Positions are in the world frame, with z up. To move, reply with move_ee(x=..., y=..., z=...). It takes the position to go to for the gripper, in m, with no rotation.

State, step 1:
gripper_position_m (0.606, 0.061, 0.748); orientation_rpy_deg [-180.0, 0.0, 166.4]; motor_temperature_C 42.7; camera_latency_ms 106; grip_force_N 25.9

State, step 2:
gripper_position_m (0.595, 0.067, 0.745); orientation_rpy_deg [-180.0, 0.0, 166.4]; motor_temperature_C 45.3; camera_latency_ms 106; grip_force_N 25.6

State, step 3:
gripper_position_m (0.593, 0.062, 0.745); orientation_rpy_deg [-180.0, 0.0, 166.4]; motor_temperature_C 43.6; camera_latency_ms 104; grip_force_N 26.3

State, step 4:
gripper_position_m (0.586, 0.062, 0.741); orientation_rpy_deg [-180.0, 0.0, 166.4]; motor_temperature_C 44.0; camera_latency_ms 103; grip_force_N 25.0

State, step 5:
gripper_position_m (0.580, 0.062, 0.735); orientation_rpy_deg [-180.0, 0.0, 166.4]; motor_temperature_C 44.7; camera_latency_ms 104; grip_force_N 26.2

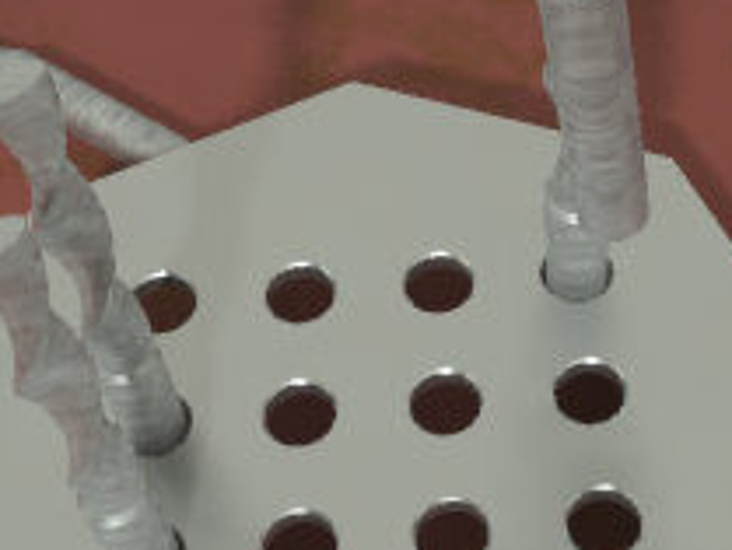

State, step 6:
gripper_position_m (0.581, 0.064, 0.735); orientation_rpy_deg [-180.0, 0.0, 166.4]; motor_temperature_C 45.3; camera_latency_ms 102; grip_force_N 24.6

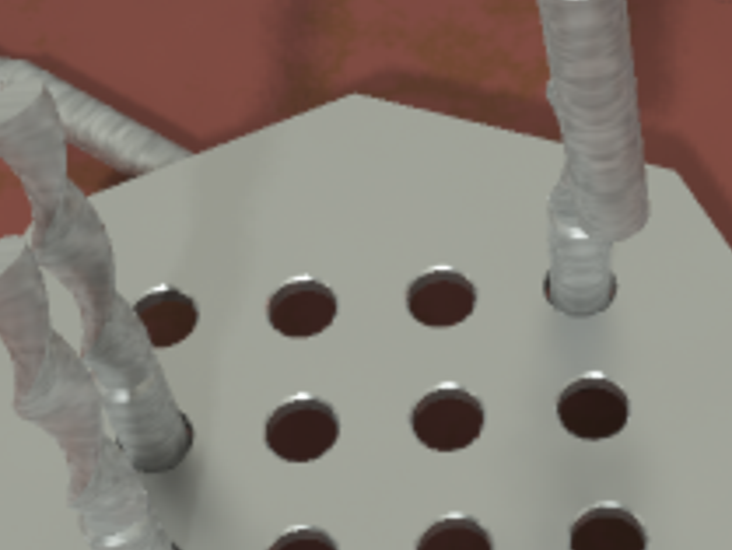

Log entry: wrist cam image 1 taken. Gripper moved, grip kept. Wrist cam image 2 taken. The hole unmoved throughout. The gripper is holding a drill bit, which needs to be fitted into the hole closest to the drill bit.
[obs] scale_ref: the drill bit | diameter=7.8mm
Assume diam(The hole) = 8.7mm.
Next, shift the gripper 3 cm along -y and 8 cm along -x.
move_ee(x=0.501, y=0.034, z=0.735)
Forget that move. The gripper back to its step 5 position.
move_ee(x=0.580, y=0.062, z=0.735)
